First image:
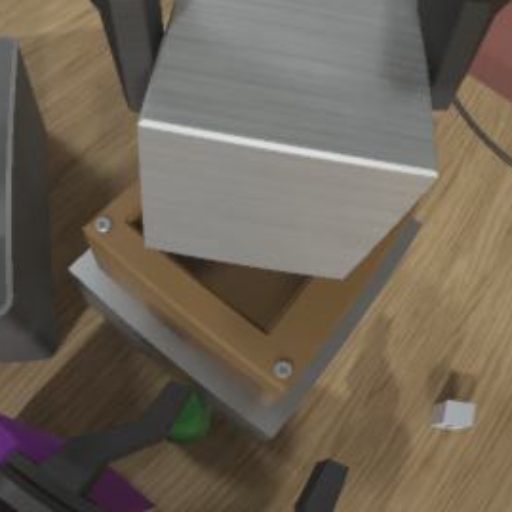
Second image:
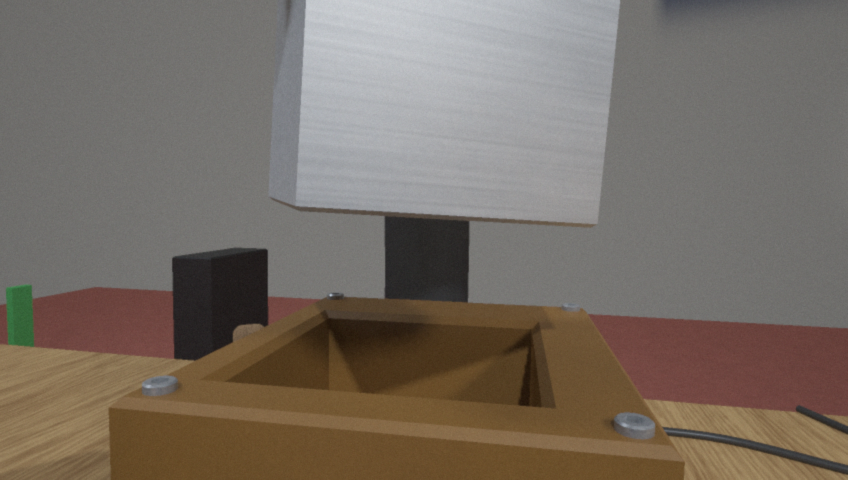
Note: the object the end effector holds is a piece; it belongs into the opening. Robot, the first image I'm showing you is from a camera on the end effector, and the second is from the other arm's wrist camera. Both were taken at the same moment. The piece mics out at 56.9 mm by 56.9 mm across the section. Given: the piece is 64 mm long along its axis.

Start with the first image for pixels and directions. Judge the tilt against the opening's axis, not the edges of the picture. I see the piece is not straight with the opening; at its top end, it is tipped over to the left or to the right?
It is tipped to the right.
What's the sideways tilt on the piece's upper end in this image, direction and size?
Right, 3°
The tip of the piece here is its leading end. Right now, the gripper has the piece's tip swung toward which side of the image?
Left
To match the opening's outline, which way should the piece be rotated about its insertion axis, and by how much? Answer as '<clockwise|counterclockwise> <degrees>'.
clockwise 31
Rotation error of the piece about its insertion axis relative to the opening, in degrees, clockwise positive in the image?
-31
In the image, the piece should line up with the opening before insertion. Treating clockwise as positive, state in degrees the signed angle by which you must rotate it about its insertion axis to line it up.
+31°
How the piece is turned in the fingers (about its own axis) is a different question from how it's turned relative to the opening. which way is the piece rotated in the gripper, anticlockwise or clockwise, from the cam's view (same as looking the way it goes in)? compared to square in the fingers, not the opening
clockwise
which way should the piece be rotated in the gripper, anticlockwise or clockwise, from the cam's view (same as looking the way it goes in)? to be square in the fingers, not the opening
anticlockwise
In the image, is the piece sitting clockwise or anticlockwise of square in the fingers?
clockwise
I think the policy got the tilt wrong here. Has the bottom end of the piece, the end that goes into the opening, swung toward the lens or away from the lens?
away
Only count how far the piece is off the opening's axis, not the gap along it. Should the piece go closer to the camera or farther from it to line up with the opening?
Farther
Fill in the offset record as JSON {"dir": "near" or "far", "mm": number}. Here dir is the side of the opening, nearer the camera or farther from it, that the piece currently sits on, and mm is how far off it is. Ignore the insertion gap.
{"dir": "near", "mm": 4.2}
